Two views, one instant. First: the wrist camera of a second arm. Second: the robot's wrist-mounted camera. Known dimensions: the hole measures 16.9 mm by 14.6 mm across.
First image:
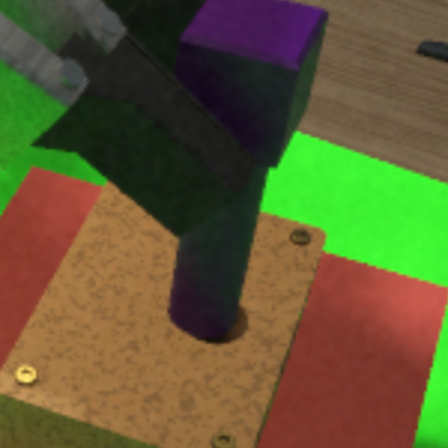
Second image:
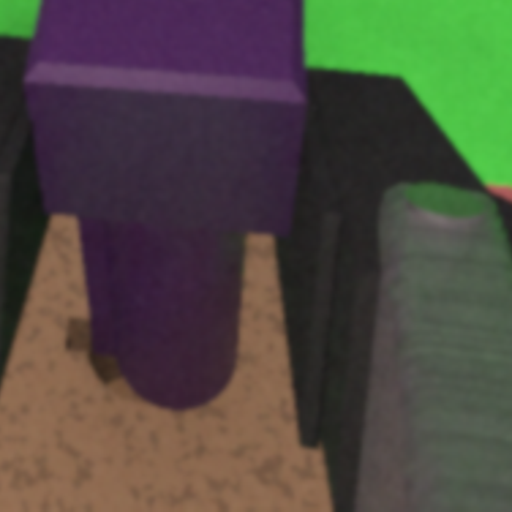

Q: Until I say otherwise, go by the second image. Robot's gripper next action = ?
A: Tilt the gripped object's top 3 deg right, pivoting on its tip. Shift the gripped object 3.6 mm left and 1.9 mm to the far side. Then push it straight in.
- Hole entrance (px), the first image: (213, 318)
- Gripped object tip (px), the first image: (201, 316)
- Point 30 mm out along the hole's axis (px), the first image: (237, 211)
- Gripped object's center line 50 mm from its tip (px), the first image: (240, 108)
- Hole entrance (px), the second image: (146, 341)
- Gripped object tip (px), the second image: (176, 350)
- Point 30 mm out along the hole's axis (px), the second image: (157, 208)
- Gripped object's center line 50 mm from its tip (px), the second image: (173, 102)
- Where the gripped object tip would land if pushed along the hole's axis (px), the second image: (174, 362)
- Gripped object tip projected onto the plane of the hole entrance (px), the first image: (199, 326)
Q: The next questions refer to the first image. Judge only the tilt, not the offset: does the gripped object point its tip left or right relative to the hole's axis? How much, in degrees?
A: Right, 1 deg
